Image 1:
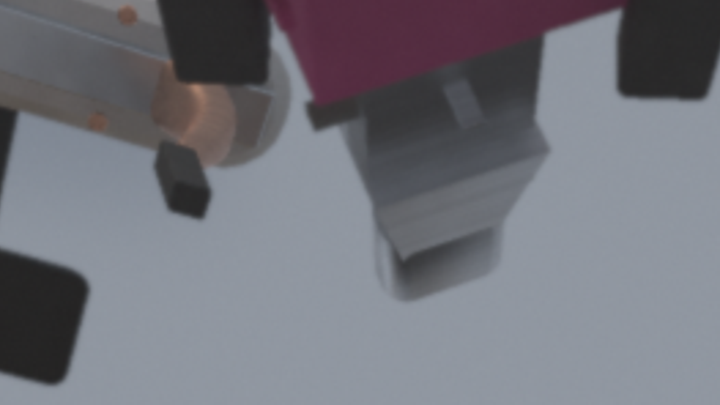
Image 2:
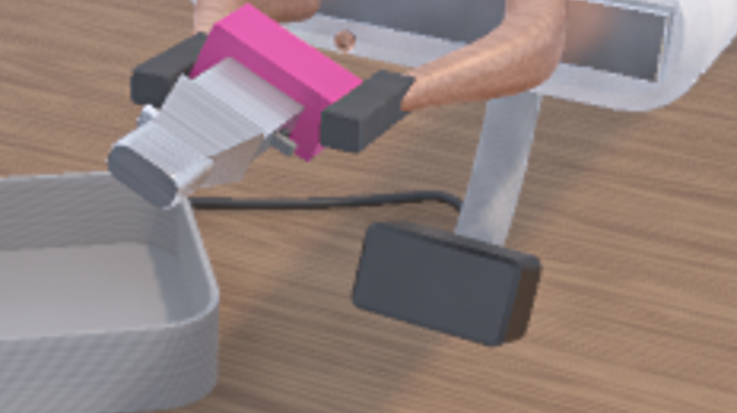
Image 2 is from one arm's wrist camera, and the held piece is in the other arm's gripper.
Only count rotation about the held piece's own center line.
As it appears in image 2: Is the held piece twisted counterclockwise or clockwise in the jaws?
Clockwise
